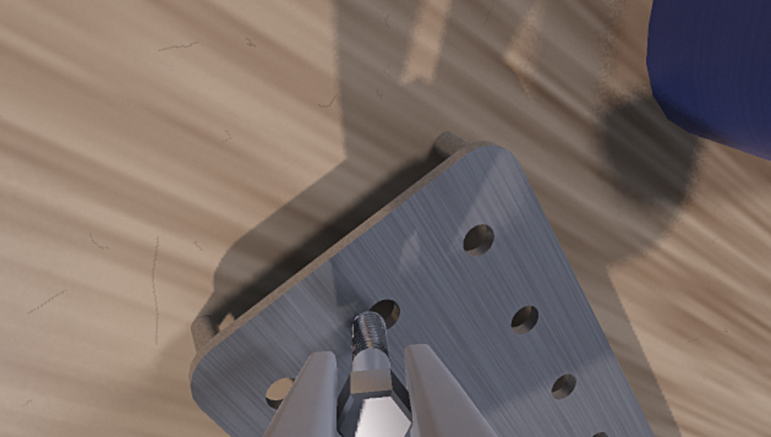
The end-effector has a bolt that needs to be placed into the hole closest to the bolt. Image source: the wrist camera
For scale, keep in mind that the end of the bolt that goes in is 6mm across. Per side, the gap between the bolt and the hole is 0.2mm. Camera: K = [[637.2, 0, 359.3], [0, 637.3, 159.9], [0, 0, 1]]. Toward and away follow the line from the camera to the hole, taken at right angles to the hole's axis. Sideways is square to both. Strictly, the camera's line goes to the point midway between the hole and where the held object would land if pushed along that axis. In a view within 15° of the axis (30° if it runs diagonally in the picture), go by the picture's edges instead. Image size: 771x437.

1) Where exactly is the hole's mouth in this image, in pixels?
[383, 315]
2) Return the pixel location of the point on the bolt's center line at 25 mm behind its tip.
[374, 412]
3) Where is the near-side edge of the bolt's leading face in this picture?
[360, 312]
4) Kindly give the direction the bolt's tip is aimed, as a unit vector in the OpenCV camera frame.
[-0.02, -0.21, 0.98]
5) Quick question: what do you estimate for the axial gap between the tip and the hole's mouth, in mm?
1.2 mm
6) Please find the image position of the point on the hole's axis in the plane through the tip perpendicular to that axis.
[386, 319]
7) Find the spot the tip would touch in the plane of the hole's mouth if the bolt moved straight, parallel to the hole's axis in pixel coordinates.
[366, 322]
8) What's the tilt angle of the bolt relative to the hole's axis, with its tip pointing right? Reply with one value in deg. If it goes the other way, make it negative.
+13
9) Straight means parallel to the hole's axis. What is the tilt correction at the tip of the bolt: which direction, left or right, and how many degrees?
Left, 13°
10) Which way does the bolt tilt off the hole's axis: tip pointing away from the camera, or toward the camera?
away
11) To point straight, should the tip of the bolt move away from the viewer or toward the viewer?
toward
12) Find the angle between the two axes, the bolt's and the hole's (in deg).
22 degrees
